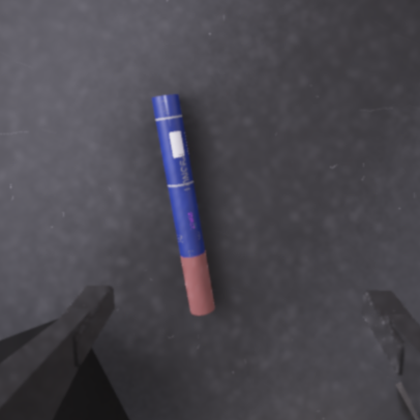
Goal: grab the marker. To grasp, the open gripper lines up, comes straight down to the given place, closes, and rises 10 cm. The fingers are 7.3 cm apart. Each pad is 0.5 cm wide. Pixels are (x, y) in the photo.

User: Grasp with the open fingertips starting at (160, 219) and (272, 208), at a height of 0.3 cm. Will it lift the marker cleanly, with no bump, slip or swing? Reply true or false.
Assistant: true
